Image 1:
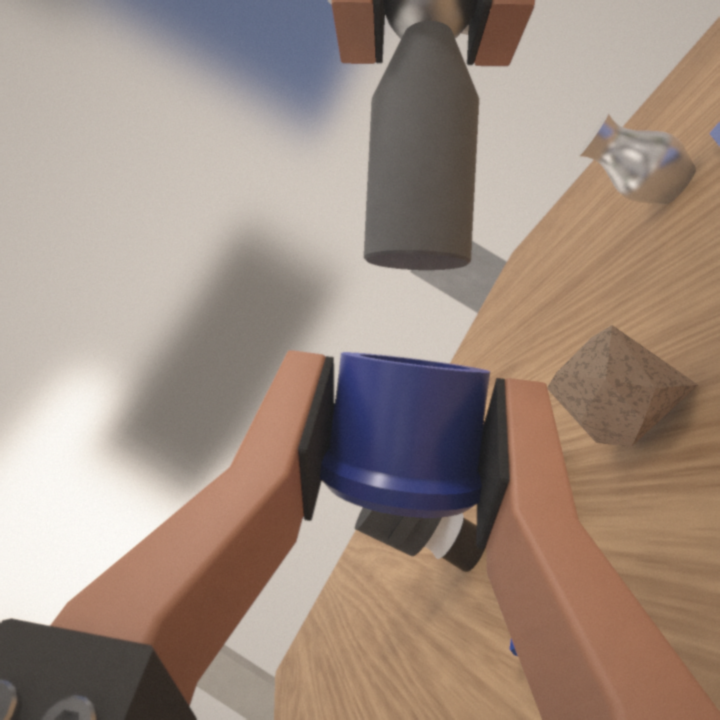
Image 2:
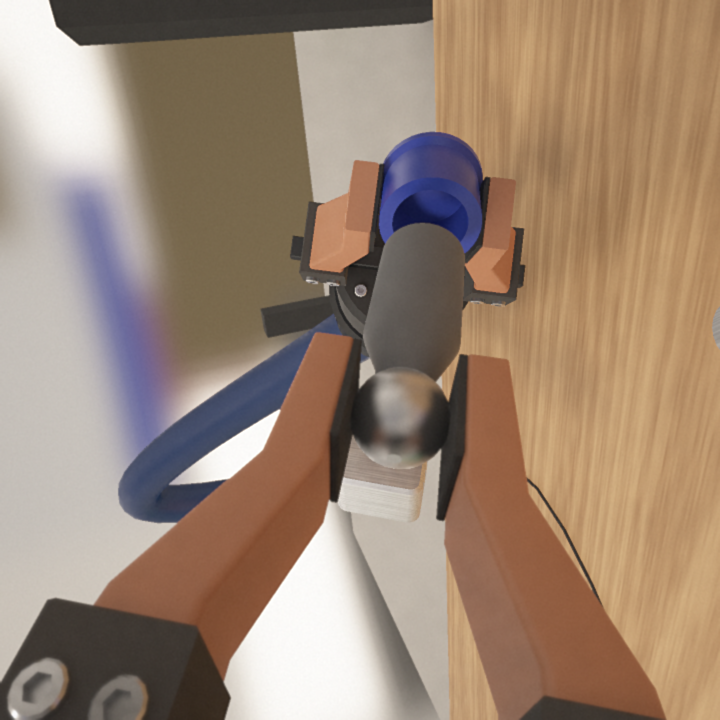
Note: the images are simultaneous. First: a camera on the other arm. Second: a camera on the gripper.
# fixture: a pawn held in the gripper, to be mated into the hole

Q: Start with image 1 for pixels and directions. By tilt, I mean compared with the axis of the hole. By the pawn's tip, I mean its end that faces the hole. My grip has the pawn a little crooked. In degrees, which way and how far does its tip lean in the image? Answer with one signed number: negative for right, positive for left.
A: -4°

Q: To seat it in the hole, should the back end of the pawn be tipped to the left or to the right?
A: right

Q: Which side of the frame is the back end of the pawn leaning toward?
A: Left

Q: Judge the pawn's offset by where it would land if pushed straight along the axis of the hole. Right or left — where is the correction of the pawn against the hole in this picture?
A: Right

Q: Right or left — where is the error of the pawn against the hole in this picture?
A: Left

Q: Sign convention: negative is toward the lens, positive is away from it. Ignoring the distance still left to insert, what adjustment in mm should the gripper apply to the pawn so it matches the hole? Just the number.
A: -2.0

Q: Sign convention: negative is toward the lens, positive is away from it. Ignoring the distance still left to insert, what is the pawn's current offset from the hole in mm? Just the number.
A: 2.0

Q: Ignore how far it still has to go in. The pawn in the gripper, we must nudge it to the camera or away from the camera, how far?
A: To the camera, 2.0 mm.

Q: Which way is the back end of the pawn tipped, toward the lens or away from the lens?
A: Away from the lens

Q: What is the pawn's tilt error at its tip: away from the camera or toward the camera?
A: The tip is off by 2° toward the camera.

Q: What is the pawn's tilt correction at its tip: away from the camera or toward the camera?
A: The tip needs 2° away from the camera.
